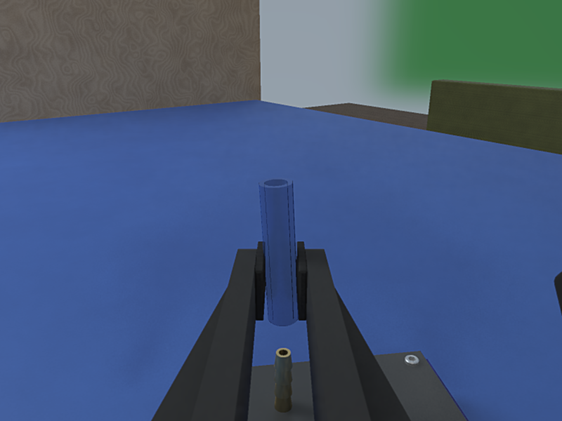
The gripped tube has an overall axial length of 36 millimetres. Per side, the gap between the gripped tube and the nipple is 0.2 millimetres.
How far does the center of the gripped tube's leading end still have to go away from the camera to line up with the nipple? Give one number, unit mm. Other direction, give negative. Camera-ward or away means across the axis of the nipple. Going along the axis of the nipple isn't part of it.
-0.1

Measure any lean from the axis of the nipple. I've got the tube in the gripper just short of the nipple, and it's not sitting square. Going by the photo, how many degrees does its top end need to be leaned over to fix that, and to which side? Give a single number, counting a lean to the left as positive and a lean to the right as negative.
-3°
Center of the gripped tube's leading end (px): x=283, y=318
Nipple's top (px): x=283, y=352
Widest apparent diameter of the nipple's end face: 15 px
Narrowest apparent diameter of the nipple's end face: 9 px
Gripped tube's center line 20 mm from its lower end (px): x=279, y=247
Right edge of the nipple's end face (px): x=290, y=352
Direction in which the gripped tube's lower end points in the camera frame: [0.05, 0.94, 0.35]
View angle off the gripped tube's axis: 56°
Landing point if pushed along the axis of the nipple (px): x=283, y=352
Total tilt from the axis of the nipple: 3°
